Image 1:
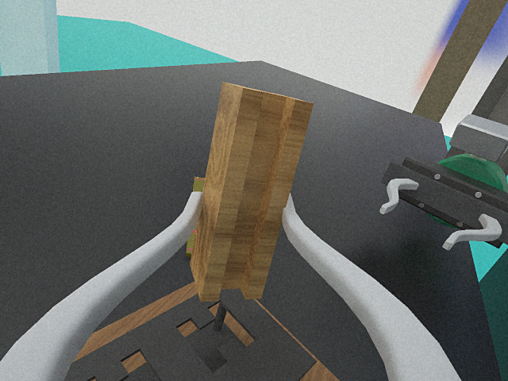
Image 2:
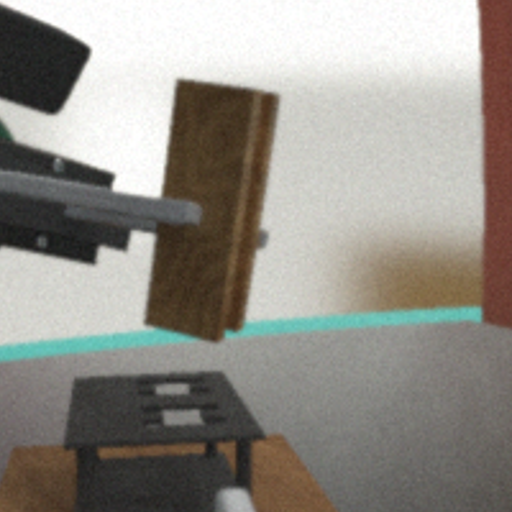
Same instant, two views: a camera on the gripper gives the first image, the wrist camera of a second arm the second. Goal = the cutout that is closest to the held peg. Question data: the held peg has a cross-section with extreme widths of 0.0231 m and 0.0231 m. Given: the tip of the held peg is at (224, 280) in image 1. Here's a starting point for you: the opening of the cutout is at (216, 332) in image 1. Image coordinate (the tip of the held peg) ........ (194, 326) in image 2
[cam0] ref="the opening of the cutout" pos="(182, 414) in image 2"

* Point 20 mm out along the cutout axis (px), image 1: (226, 301)
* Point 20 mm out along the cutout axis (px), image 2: (180, 349)
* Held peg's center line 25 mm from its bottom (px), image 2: (206, 245)
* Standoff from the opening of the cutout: 27.0 mm
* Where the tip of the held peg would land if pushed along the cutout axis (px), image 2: (197, 414)
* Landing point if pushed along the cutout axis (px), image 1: (211, 324)
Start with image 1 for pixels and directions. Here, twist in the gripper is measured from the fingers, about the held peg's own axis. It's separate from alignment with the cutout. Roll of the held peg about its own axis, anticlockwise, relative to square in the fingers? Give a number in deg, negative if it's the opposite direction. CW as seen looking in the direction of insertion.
20.0
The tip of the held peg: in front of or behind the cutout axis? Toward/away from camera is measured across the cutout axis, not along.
Behind
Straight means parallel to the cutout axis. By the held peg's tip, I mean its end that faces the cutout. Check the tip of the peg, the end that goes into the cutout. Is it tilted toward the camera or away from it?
Toward the camera
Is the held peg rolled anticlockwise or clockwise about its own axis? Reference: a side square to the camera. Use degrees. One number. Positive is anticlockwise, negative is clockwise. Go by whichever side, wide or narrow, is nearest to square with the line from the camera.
22.2
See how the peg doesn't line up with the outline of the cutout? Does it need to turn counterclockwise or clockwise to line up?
counterclockwise
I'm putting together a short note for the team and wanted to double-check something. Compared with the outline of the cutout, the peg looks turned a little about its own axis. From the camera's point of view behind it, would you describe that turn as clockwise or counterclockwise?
Clockwise
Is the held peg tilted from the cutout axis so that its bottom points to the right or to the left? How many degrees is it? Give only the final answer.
3.1° right
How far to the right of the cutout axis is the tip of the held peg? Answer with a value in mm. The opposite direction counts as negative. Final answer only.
-3.2
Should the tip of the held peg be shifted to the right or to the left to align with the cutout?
Right
